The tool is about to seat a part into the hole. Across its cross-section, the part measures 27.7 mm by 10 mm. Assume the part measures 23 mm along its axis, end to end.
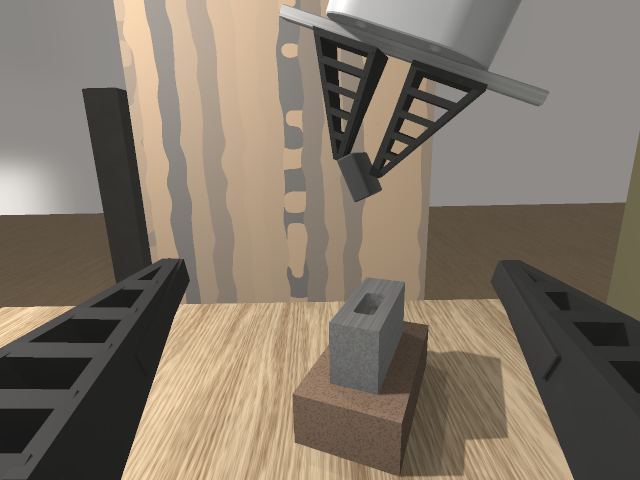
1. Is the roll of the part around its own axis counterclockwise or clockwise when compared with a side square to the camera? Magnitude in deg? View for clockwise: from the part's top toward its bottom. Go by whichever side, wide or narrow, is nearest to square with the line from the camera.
16 degrees clockwise
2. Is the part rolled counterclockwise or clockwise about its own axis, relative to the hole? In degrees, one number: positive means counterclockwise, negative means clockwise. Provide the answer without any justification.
1
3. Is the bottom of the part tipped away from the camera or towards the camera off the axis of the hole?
towards
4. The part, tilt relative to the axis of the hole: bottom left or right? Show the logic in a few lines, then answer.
Bottom at (369, 196)
20 mm back along its center line: (354, 161)
If it were straight, that would be at (369, 158)
The difference has a component of 15.1 px left
At about 1.9 px/mm, that's 15.1 / 1.9 = 7.9 mm
Its top leans asin(7.9 / 20) = 23° that way, so its bottom points right
Answer: right
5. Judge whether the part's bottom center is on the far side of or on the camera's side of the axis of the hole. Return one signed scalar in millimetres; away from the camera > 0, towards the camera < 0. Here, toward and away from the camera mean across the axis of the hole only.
-4.6
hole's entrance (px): (369, 303)
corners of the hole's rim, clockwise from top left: (366, 292), (385, 295), (373, 315), (352, 312)
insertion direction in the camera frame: [0.02, 0.97, 0.25]
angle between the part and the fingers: 47 degrees
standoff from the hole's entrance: 64.4 mm
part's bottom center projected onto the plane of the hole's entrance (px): (367, 306)
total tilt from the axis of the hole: 24 degrees
